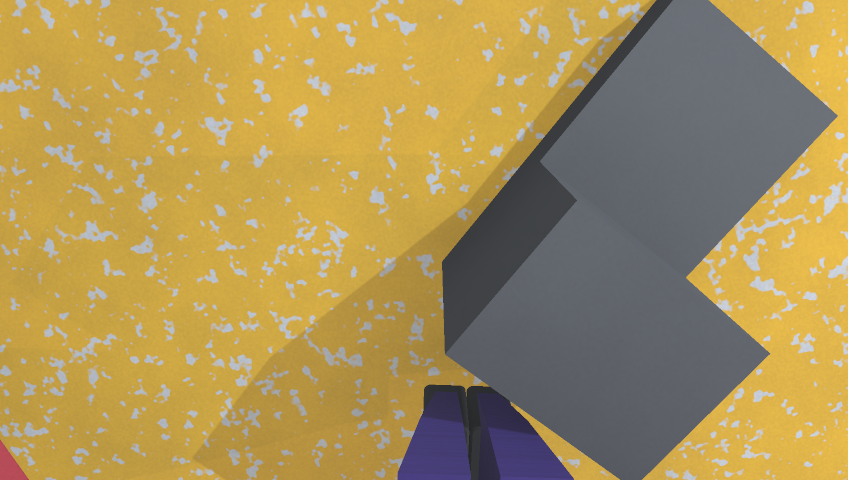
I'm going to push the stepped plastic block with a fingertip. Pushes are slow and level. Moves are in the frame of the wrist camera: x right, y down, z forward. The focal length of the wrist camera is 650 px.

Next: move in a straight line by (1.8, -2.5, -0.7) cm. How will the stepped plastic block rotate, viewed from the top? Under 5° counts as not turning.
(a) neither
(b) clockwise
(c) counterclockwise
a
